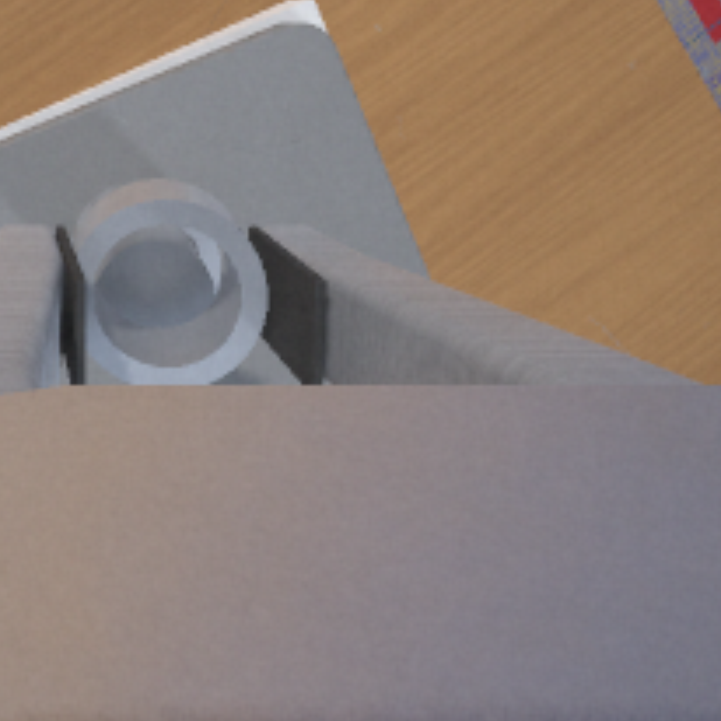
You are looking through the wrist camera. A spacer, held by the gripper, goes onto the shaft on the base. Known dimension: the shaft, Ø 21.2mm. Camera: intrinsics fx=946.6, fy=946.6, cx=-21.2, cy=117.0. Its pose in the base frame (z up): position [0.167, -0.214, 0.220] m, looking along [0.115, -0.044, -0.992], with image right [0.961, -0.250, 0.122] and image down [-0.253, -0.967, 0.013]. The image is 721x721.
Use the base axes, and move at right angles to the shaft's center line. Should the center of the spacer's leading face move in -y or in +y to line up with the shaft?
-y

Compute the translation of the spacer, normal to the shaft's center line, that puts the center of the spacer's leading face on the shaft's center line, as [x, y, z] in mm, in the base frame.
[-1.7, -8.4, -0.7]

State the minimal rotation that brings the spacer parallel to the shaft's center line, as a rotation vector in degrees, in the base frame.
[1, 2, 0]

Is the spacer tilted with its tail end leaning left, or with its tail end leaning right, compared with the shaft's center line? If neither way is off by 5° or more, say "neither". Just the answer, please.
neither

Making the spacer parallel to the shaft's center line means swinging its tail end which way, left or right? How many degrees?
right, 2°

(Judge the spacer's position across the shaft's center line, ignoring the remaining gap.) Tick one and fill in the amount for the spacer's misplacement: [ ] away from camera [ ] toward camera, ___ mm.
Toward camera, 8.3 mm

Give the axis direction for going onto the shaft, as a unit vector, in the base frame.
[0.23, 0.04, -0.97]
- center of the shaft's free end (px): [155, 300]
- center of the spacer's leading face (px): [158, 264]
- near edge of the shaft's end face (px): [136, 244]
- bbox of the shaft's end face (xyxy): [95, 241, 216, 357]
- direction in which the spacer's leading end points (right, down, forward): [0.13, -0.10, 0.99]
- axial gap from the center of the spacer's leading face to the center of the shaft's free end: 8.4 mm
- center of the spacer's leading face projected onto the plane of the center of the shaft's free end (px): [154, 252]
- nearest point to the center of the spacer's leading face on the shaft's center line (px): [159, 315]
